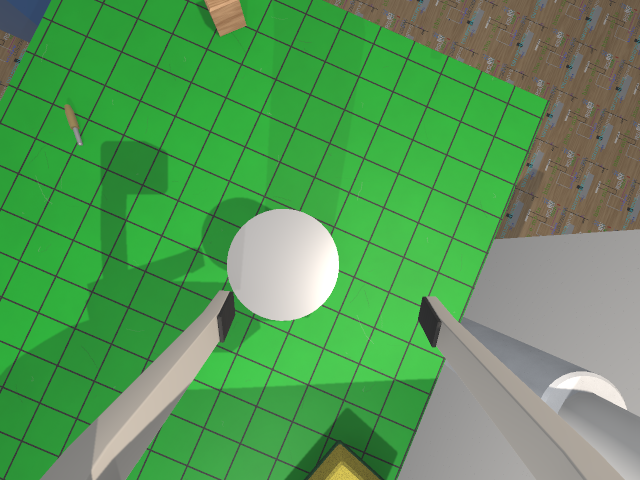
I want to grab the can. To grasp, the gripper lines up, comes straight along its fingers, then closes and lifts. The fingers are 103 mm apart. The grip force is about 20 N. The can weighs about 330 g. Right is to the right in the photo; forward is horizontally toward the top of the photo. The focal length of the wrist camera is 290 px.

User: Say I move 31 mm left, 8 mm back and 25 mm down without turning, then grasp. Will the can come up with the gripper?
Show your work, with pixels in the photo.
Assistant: Open fingertips: (195, 309) and (357, 313)
Their height above the table: 106 mm
Way in: clear.
The fingers overlap it by 15 mm from their tips.
They meet a corner or a slope.
That's too steep for friction to hold.
Answer: No

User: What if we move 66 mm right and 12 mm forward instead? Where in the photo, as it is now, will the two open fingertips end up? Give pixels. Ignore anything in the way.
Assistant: (354, 280) and (535, 286)

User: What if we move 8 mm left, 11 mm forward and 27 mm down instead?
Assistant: (232, 278) and (391, 282)

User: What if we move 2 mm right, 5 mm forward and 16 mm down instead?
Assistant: (245, 290) and (413, 294)

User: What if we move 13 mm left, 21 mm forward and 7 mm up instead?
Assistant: (207, 265) and (400, 271)

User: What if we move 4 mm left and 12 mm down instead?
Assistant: (232, 299) and (405, 304)

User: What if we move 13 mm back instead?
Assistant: (234, 326) and (419, 331)

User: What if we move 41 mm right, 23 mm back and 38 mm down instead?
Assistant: (309, 326) and (457, 330)

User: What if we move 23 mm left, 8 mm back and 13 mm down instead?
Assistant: (201, 312) and (374, 316)
